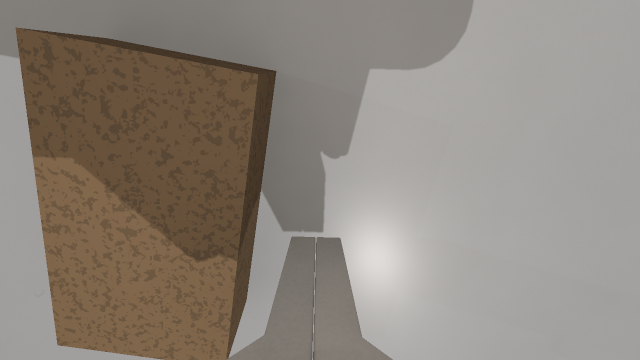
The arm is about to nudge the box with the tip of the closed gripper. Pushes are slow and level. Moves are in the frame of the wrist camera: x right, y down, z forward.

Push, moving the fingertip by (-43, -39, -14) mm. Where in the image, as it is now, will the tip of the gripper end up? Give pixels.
(147, 131)

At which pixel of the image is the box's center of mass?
(167, 207)

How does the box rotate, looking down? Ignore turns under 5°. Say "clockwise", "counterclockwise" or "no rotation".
counterclockwise

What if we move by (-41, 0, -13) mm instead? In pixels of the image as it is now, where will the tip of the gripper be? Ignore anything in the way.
(157, 285)
